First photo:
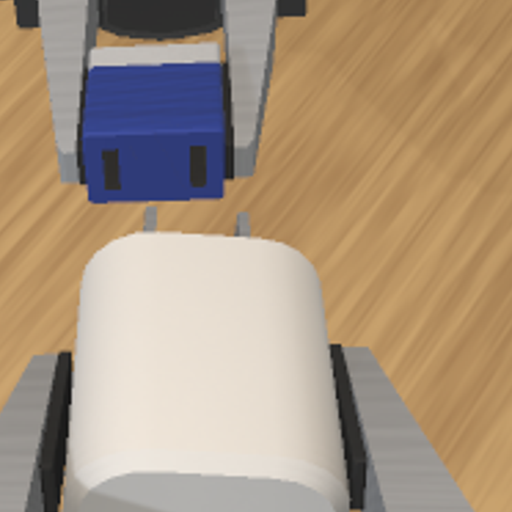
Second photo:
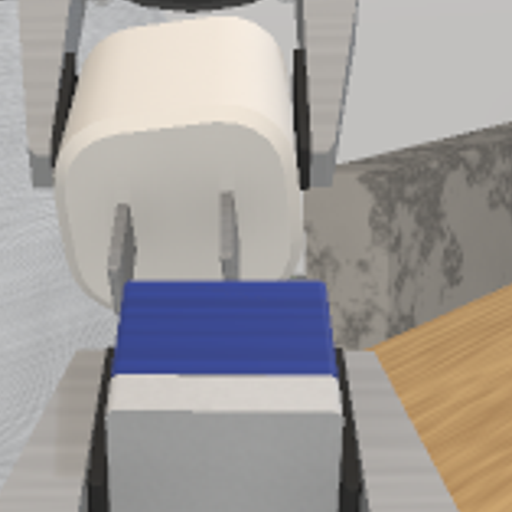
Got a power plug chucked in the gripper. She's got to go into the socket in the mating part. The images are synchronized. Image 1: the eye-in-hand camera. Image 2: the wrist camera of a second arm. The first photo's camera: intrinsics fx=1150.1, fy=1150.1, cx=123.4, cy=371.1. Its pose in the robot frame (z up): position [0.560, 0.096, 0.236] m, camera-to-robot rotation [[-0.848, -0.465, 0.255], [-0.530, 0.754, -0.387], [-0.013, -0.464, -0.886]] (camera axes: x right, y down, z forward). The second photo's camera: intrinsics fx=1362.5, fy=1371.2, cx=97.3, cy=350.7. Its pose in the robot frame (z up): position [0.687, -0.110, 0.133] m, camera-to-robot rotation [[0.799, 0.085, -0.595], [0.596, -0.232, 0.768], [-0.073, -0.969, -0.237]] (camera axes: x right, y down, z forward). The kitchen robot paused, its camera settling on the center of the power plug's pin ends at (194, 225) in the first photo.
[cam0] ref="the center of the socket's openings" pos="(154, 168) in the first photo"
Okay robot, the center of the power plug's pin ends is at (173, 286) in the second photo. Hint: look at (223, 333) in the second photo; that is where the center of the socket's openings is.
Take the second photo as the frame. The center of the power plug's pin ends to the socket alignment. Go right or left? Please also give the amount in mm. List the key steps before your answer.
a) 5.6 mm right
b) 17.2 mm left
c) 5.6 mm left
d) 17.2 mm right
Tip at (173, 286), socket at (223, 333)
Gap along the axis ≈ 12.3 mm
Pushed straight in, it lands at (169, 342)
Its miss has a component of 54.3 px left
Scale that way ≈ 9.66 px/mm
Offset = 54.3 / 9.66 = 5.6 mm
Answer: a
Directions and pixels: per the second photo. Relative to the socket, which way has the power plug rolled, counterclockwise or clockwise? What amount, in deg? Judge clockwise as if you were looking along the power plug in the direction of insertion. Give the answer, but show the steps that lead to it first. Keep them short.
Across its tip, its midline runs from (110, 293) to (236, 279)
Matched to the socket, that would run from (110, 286) to (237, 286)
So it's rolled about 7° clockwise
Answer: 7° clockwise
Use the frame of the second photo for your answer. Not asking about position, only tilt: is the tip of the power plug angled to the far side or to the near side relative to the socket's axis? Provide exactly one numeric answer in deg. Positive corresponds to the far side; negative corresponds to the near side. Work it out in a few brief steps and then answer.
Tip at (173, 286)
50 mm back along its center line: (185, 120)
If it were straight, that would be at (185, 120)
The difference has a component of 0.0 px to the far side
At about 6.64 px/mm, that's 0.0 / 6.64 = 0.0 mm
Its rear end leans asin(0.0 / 50) = 0° that way
Answer: 0
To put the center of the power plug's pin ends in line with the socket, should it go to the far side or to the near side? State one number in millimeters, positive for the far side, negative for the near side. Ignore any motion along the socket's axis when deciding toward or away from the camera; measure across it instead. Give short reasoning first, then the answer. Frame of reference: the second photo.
The second photo: tip at (173, 286), socket at (223, 333)
The first photo: tip at (194, 225), socket at (154, 168)
Let g be the gap along the axis, d the offset away from the second photo's camera, and s the offset to the right in the second photo
s ≈ -5.6 mm
In the second photo it looks 5.1 mm out along the axis: 0.5 g - 0.86 d - 0.03 s = 5.1
In the first photo it looks 7.8 mm out along the axis: 0.58 g + 0.81 d + 0.08 s = 7.8
Solving: g = 12.3 mm, d = 1.4 mm
Answer: -1.4
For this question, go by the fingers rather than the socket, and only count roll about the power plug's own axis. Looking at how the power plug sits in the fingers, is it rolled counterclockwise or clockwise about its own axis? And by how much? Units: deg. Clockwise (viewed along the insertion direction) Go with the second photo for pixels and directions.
7° clockwise
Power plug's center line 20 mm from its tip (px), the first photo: (197, 324)
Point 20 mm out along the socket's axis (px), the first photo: (153, 256)
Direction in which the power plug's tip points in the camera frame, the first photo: [0.03, -0.71, 0.70]
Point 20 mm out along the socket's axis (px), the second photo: (224, 245)
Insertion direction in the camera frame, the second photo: [-0.08, 0.51, -0.85]
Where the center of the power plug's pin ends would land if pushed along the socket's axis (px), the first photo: (193, 173)
